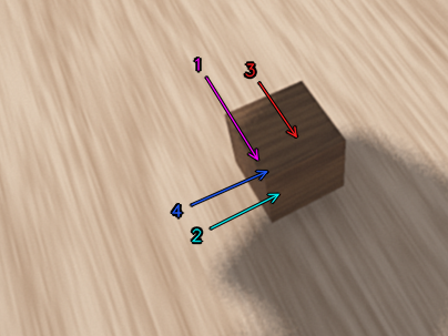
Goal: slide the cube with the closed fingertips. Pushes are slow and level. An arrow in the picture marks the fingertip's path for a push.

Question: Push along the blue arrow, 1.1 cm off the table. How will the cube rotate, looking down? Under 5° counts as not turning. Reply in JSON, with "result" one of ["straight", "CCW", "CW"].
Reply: {"result": "straight"}
